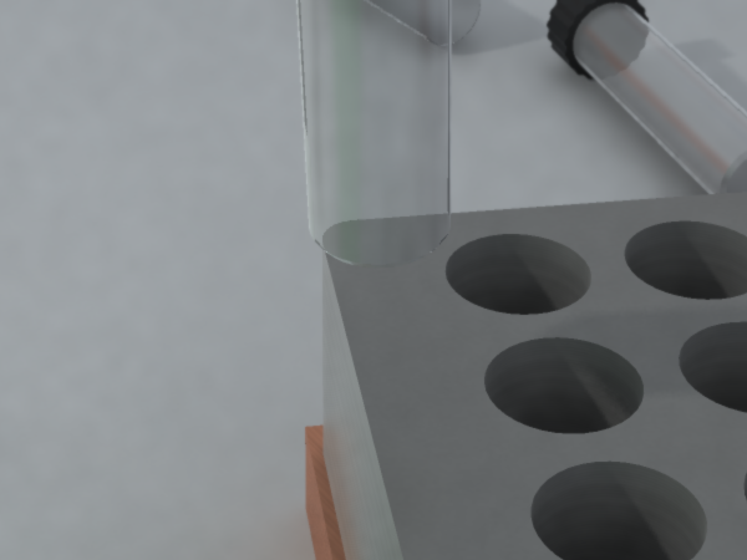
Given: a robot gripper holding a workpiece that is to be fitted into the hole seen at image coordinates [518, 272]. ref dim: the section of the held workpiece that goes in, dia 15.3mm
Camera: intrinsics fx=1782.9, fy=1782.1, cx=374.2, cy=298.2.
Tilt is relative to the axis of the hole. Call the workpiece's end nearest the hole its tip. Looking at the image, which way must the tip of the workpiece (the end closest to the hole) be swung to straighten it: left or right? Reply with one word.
left

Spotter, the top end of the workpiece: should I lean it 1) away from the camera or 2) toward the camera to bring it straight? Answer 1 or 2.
1

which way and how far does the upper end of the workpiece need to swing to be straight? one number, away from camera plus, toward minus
+2°

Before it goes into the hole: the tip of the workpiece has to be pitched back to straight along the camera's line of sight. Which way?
Toward the lens

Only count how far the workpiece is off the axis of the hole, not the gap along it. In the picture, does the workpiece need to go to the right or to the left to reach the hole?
It needs to go to the right.

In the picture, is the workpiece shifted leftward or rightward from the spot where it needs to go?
It's shifted leftward.

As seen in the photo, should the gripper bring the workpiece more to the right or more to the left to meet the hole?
It should bring it more to the right.

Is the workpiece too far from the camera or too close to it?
Too close to the camera, by 20.7 mm.
